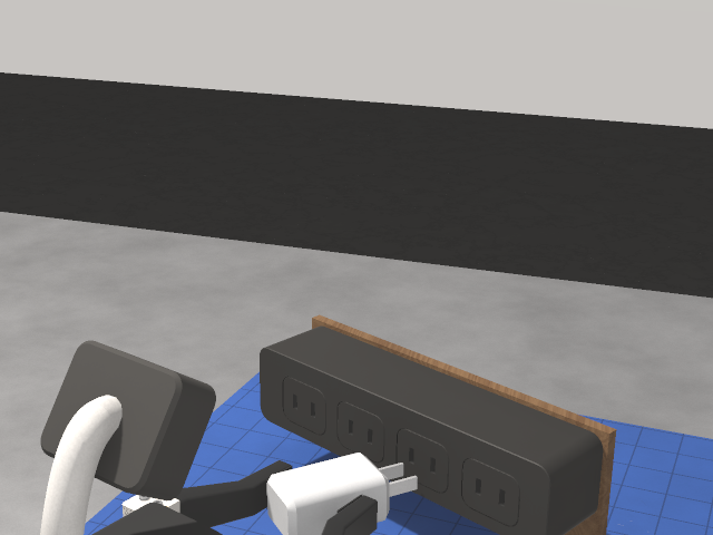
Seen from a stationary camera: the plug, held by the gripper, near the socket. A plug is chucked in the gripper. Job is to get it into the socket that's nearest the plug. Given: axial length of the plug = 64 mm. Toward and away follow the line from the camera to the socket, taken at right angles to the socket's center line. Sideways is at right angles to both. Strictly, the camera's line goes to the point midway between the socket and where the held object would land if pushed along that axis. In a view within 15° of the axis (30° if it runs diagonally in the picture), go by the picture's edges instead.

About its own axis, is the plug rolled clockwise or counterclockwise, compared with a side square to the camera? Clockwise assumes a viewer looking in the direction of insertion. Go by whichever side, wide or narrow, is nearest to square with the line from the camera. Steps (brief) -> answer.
Across its leading end, its midline runs from [410, 481] to [410, 469]
Square to the camera, that would run from [412, 482] to [408, 468]
So it's rolled about 35° clockwise
Answer: Clockwise

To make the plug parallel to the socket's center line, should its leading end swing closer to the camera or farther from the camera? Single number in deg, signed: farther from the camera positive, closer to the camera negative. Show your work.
If it were straight, the plug would be seen about 49° from end-on
It's seen about 65° from end-on
Its tail end leans 65 - 49 = 16° farther from the camera, so its leading end points closer to the camera
Answer: 16

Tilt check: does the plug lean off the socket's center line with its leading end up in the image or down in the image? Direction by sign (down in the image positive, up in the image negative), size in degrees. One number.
12

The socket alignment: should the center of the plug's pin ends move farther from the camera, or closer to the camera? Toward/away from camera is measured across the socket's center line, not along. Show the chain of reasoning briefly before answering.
Leading end at [410, 475], socket at [422, 460]
Gap along the axis ≈ 7.5 mm
Pushed straight in, it lands at [421, 469]
Its miss has a component of 5.0 px farther from the camera
Scale that way ≈ 1.48 px/mm
Offset = 5.0 / 1.48 = 3.4 mm
Answer: Closer

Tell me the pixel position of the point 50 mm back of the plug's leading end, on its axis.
[308, 502]

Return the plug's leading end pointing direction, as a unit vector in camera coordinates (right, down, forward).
[0.90, -0.16, 0.41]

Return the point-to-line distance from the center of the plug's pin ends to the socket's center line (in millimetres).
4.7 mm
